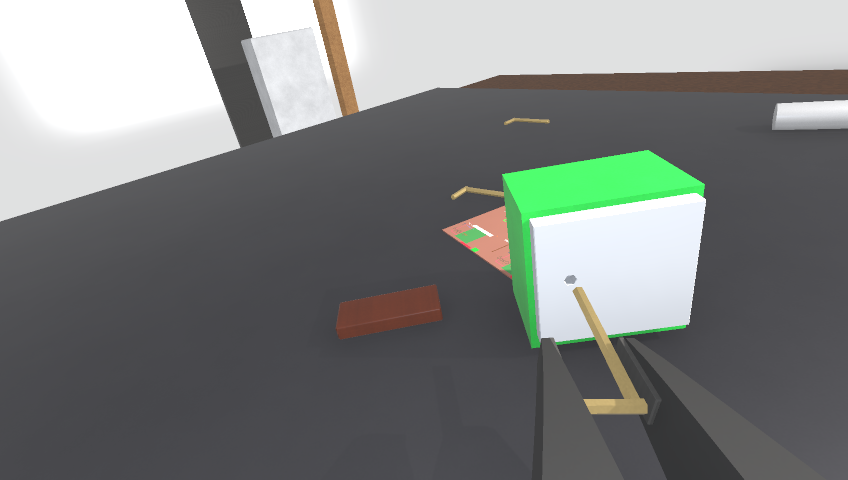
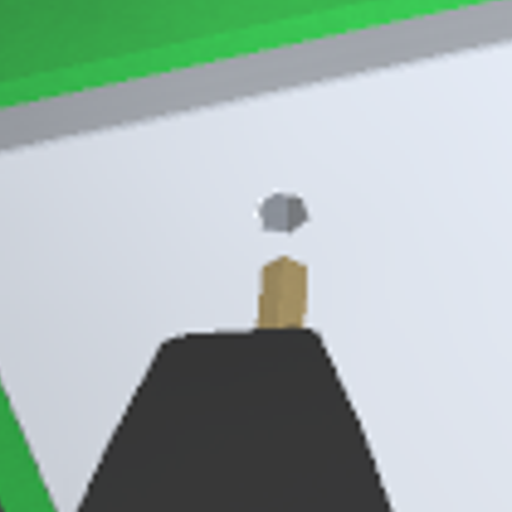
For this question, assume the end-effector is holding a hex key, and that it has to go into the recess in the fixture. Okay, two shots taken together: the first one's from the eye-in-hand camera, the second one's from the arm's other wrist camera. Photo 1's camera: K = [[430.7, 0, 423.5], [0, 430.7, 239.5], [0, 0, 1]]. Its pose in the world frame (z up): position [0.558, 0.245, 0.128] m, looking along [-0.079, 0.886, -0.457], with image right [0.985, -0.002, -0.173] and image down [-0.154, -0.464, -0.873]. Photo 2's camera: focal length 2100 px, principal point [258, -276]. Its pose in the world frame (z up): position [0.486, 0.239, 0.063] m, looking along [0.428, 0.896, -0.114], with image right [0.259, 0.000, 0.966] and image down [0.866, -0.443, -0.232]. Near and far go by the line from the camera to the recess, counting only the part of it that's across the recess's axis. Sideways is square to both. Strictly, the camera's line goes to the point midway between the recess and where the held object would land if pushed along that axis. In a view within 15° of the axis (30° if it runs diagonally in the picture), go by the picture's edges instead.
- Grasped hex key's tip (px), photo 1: [577, 290]
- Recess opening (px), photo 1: [570, 280]
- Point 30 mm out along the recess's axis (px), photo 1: [600, 335]
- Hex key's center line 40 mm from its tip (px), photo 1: [624, 383]
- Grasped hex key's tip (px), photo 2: [285, 273]
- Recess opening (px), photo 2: [281, 213]
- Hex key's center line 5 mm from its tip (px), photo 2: [281, 316]
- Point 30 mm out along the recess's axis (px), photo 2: [286, 492]
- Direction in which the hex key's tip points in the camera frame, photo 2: [0.07, -0.45, 0.89]
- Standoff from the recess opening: 6.7 mm
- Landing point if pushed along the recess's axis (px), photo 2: [284, 218]
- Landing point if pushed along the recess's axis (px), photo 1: [572, 279]

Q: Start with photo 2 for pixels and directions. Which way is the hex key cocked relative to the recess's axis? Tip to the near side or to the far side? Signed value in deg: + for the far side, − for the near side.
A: -0.7

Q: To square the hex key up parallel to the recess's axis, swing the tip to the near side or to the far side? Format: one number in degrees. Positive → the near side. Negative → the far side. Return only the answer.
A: -0.7
